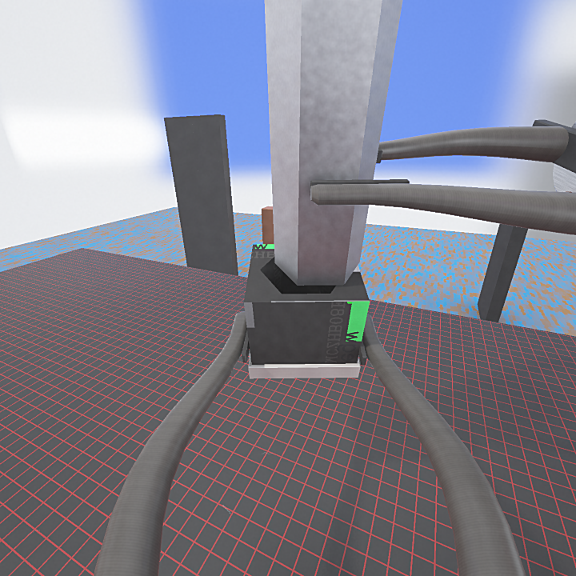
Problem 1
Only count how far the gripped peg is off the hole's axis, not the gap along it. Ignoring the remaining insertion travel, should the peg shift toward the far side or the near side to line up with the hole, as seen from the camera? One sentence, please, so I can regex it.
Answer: It should shift toward the near side.

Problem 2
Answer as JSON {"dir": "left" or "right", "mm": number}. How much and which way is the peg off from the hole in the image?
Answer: {"dir": "right", "mm": 5.8}

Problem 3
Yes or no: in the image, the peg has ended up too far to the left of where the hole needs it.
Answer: No

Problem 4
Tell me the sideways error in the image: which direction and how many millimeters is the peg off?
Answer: Right, 5.8 mm
